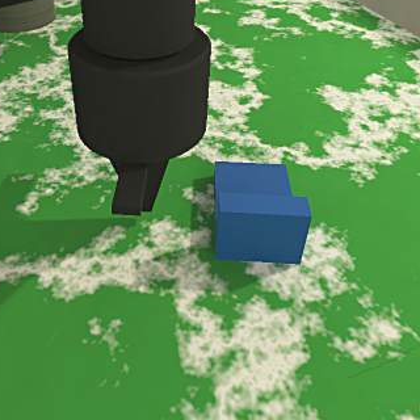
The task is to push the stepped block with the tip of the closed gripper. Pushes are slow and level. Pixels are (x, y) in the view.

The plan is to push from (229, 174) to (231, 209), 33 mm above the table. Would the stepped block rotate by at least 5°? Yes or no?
Yes
